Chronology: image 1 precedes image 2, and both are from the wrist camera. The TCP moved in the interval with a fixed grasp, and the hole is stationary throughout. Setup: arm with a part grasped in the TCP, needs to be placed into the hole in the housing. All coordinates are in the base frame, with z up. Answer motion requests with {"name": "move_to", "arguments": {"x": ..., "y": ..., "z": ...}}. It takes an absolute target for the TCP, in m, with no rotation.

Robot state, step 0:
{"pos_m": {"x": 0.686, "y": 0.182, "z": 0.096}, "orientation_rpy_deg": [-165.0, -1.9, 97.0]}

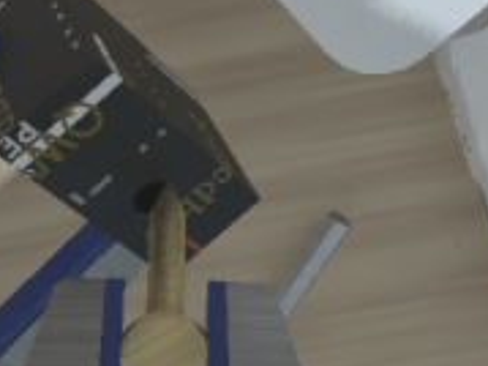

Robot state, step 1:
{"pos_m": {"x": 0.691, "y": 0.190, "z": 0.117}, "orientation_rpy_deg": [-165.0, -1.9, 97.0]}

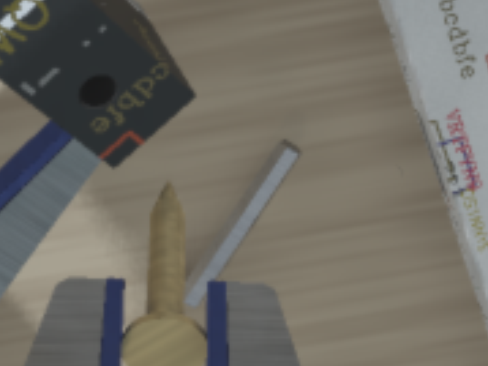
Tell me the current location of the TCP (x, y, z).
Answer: {"x": 0.691, "y": 0.190, "z": 0.117}

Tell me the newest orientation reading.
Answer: [-165.0, -1.9, 97.0]

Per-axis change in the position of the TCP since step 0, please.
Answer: {"x": 0.005, "y": 0.008, "z": 0.021}
